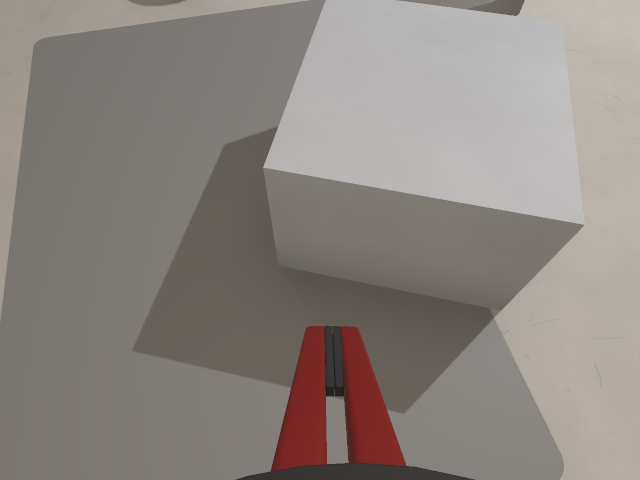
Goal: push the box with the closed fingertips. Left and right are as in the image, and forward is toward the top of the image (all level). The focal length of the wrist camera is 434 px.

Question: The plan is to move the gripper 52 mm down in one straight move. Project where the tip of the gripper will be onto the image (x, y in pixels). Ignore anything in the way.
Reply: [328, 370]

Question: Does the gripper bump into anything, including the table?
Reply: No.
